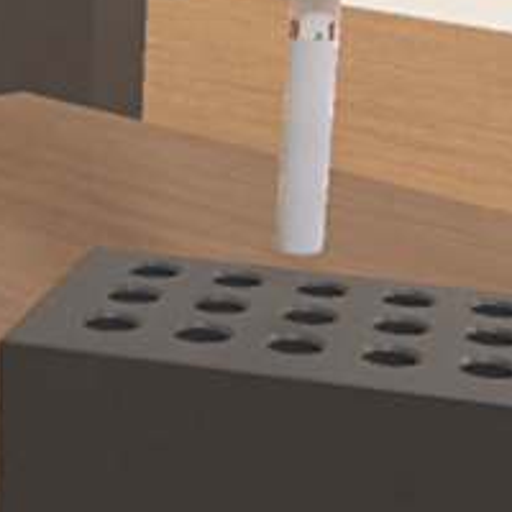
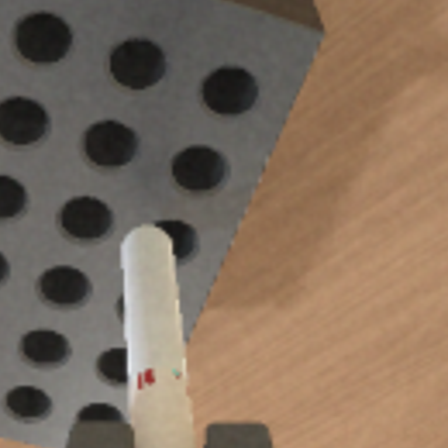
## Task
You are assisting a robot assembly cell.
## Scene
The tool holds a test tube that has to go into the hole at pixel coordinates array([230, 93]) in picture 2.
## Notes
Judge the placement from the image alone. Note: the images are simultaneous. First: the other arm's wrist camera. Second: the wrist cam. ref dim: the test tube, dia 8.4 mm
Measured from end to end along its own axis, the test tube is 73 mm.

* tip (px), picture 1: (298, 249)
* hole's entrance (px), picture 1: (154, 269)
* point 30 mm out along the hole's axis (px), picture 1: (161, 107)
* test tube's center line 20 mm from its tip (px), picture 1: (306, 136)
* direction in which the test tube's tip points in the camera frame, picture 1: [-0.04, 0.94, 0.34]
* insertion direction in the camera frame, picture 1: [-0.04, 0.92, 0.40]
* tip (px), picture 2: (146, 244)
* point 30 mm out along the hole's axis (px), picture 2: (241, 187)
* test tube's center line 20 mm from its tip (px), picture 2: (152, 317)
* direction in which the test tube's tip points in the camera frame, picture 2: [-0.06, -0.71, 0.70]
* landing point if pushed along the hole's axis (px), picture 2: (147, 217)
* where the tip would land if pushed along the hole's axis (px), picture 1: (294, 294)
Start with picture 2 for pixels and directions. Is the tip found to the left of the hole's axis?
yes
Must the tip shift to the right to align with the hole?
yes
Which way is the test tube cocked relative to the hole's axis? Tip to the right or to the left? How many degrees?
4° left
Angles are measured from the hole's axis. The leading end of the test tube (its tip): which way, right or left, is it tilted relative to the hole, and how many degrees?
Left, 4°
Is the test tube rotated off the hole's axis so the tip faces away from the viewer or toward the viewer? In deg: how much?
0°
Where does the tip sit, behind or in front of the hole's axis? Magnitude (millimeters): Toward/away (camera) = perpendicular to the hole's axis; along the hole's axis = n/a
23.7 mm behind
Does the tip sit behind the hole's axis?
yes
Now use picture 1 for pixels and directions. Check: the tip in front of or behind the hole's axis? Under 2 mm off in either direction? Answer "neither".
in front
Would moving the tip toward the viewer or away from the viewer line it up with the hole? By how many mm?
10.1 mm away
